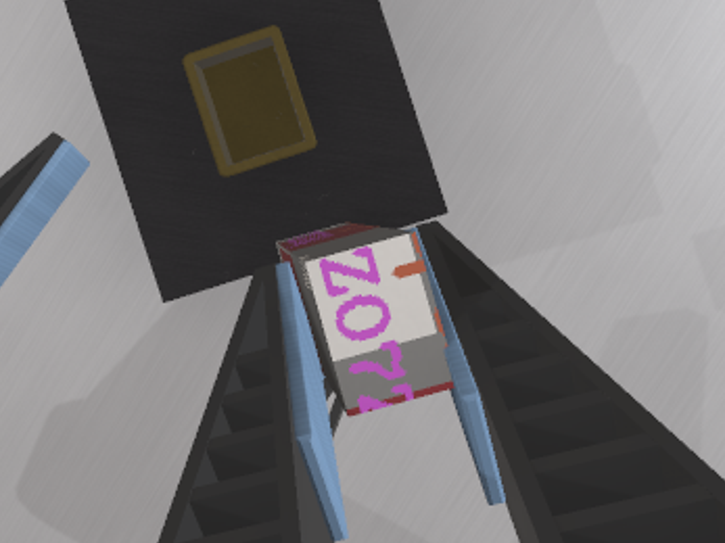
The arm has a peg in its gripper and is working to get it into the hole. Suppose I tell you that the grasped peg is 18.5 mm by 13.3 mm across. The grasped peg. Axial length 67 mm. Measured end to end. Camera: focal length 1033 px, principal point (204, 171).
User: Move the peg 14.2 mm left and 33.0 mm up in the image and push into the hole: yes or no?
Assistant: No. Swing the peg's back end 4° left and 4° down in the image, pivoting on its tip. Turn it 3° counterclockwise, as seen from its back end. Then make that move, and push it straight in.
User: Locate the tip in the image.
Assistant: (325, 281)
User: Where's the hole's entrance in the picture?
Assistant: (249, 101)
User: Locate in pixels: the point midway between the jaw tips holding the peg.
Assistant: (358, 291)
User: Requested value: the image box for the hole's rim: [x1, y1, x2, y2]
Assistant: [193, 36, 305, 166]
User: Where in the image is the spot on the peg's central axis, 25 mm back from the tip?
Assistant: (340, 293)
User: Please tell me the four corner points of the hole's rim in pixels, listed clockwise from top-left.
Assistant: (193, 62), (271, 36), (305, 140), (227, 166)
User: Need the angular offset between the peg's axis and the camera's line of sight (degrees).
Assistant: 7
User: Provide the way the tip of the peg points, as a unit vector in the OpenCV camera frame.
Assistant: [0.02, 0.03, 1.00]
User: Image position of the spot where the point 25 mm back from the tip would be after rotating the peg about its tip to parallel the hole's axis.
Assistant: (330, 304)
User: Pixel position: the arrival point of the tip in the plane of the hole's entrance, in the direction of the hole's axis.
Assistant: (322, 272)
